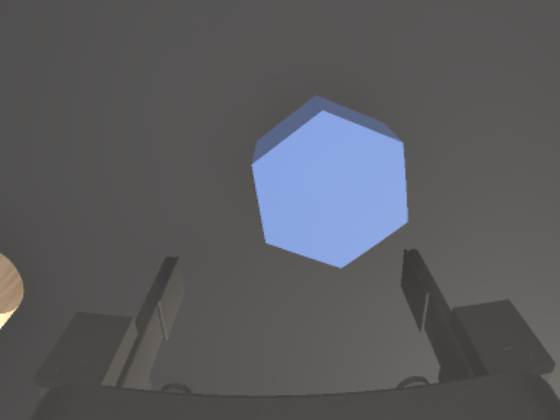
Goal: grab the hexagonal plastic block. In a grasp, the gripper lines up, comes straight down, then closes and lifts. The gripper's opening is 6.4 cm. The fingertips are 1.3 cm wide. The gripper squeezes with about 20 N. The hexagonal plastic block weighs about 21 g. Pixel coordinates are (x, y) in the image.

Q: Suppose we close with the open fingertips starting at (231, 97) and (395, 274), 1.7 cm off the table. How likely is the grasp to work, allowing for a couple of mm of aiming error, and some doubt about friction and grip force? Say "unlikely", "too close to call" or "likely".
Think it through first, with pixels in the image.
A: Way in: clear.
The fingers overlap it by 0.5 cm from their tips.
Width at the pads: 3.5 cm
Once gripped, the pads press on it head-on.
Weight: about 21 g
Center of mass: (328, 179), 0.3 cm horizontally from the middle of where it's gripped
The pads can hold that.
Answer: likely
